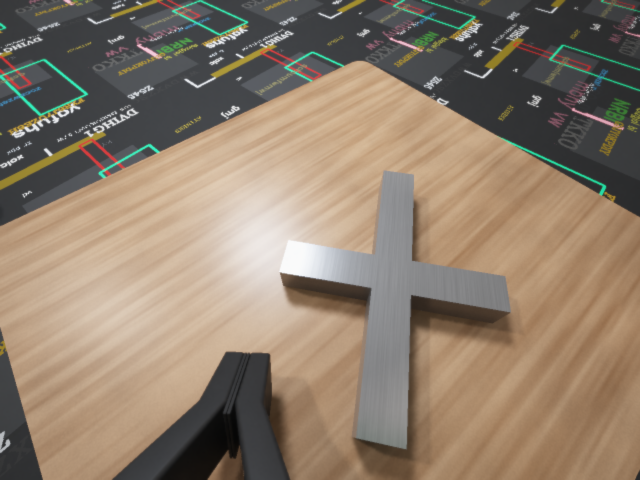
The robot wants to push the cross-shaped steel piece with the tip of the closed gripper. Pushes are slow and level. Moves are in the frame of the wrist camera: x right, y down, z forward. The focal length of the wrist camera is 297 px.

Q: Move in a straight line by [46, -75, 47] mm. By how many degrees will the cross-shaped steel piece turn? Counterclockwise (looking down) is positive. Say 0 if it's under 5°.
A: -42

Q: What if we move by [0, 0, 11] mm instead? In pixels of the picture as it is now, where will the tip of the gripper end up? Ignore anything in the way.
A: [254, 362]

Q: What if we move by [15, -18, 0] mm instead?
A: [283, 331]
